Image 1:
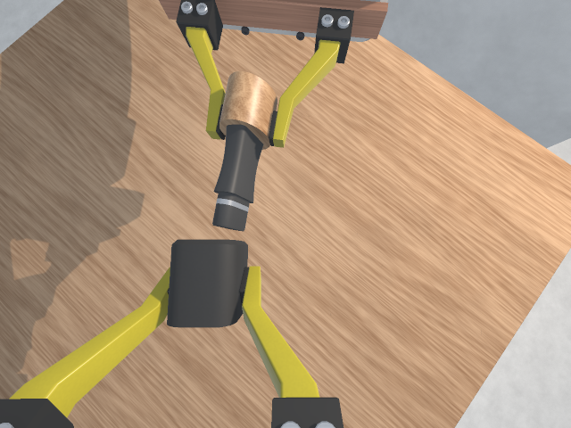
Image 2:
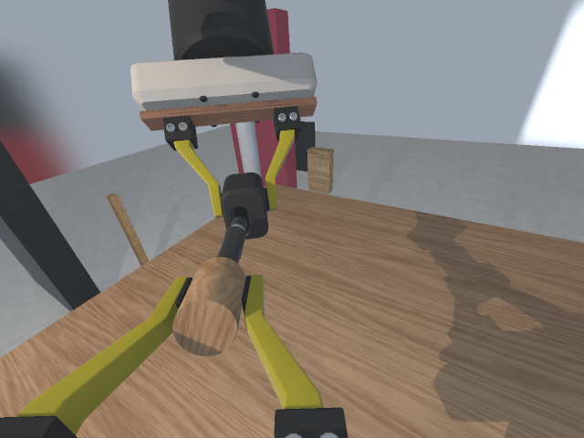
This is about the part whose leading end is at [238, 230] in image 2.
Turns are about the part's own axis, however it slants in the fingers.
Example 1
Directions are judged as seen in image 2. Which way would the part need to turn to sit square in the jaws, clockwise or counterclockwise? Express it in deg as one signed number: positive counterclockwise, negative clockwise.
18

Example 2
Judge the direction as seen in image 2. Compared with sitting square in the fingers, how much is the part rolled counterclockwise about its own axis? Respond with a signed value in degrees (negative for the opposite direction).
-18

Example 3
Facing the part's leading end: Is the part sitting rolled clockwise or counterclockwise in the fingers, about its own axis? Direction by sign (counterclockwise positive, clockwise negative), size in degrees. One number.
18
